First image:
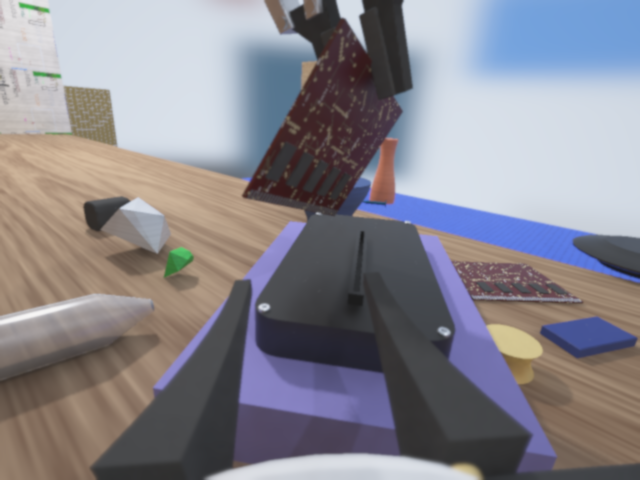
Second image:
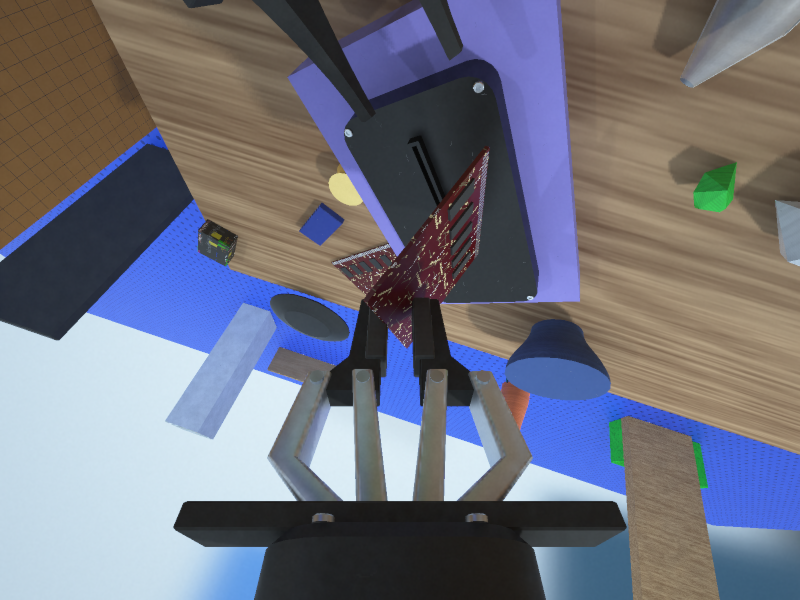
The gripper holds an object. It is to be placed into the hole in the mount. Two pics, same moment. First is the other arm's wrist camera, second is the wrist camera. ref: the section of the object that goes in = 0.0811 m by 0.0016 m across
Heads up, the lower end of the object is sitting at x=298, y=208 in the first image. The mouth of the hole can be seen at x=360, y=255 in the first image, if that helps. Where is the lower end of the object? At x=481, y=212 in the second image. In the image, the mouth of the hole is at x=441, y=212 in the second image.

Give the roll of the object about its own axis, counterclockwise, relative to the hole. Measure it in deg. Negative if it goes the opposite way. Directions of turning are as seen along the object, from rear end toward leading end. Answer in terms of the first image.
-24

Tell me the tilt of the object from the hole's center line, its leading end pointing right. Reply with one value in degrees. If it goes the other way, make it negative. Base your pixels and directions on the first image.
-29

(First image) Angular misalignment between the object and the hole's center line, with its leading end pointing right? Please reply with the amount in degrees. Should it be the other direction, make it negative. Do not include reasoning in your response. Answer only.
-29

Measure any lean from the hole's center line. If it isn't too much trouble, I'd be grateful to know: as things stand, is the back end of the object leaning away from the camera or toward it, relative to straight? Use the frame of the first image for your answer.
Away

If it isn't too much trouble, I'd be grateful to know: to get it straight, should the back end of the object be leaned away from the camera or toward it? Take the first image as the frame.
Toward

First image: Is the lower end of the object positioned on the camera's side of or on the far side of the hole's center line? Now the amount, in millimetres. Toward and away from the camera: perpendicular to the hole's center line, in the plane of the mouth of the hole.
Camera's side, 12.5 mm

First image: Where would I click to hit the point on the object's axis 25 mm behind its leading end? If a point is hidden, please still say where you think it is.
x=327, y=162

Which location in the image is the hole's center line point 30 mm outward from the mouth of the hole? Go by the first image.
x=366, y=198

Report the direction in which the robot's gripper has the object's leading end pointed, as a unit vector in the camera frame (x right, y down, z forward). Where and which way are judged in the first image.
[-0.53, 0.81, 0.24]

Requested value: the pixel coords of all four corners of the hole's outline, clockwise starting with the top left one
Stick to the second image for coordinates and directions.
x=412, y=148, x=417, y=147, x=464, y=260, x=460, y=260

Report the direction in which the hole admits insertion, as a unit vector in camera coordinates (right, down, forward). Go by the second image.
[0.28, -0.80, 0.53]

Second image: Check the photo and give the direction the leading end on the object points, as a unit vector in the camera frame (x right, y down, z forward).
[0.60, -0.78, 0.15]

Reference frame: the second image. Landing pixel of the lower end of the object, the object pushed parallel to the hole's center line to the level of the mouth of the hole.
x=489, y=178

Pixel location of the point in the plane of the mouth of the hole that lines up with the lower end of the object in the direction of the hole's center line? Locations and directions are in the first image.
x=296, y=259

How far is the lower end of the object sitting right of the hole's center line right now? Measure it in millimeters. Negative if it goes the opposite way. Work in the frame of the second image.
19.0

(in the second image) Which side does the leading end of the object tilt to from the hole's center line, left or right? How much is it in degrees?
Right, 20°

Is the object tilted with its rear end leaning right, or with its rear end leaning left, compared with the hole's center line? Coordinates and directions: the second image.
Left
